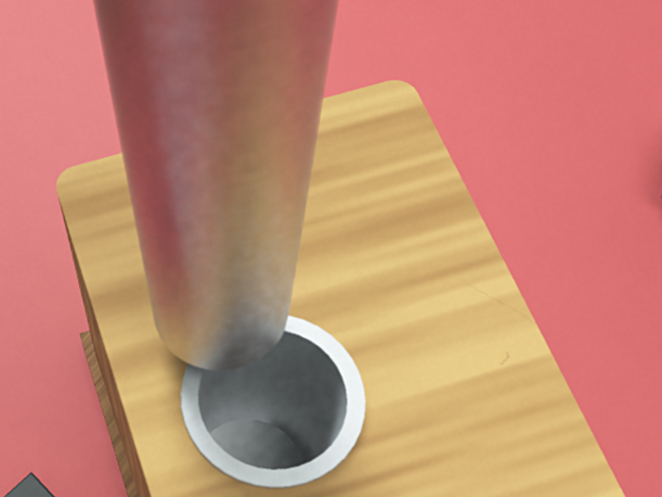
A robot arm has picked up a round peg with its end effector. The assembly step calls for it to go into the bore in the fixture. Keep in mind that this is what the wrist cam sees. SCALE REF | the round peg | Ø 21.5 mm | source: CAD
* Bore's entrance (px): [272, 397]
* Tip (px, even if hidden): [220, 311]
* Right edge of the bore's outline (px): [346, 412]
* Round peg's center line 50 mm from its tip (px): [217, 100]
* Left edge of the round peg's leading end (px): [164, 302]
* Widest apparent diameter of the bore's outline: 150 px
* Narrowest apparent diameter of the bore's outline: 139 px
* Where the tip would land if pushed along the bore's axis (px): [218, 326]
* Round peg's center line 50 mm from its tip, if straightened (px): [244, 101]
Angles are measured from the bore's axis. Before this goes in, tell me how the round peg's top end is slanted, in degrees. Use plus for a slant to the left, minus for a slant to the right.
+3°
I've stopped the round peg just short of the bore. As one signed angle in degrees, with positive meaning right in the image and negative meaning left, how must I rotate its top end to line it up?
3°
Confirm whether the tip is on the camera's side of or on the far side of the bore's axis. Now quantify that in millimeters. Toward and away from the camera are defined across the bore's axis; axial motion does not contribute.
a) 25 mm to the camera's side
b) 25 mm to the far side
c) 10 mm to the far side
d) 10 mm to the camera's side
c
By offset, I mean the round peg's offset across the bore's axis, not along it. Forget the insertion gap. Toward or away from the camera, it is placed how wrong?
Too far away from the camera
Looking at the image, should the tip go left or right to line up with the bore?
Right
